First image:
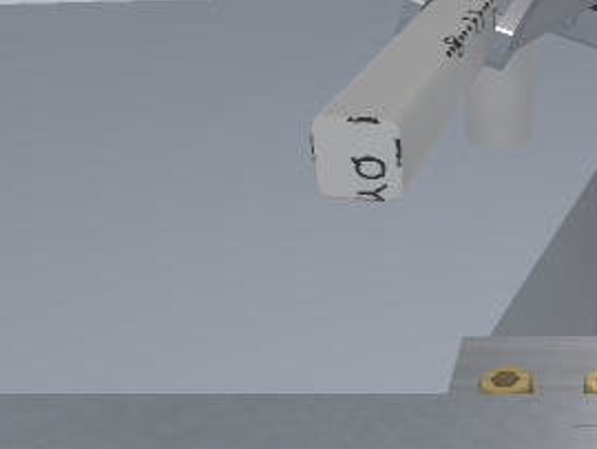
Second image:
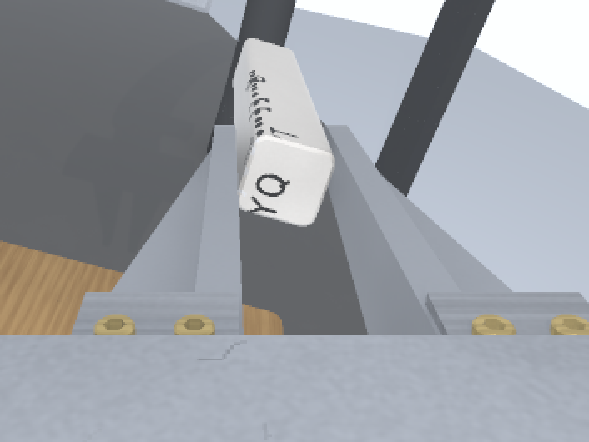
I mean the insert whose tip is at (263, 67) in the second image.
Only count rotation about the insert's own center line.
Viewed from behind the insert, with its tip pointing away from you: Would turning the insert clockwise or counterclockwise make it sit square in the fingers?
counterclockwise
